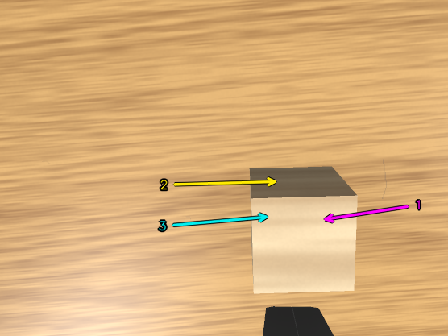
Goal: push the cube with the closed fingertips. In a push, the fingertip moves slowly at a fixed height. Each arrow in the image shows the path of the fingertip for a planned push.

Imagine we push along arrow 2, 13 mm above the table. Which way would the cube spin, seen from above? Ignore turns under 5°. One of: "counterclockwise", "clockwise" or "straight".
clockwise
